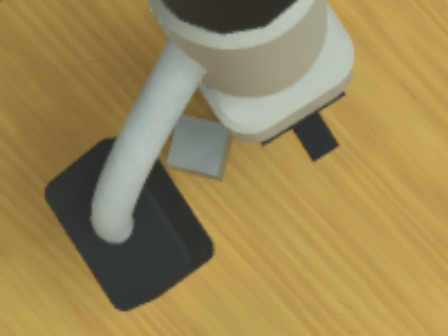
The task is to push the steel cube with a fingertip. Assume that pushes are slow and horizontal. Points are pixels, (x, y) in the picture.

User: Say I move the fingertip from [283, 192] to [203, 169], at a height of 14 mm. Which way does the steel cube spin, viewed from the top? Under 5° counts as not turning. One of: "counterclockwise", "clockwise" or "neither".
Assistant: clockwise
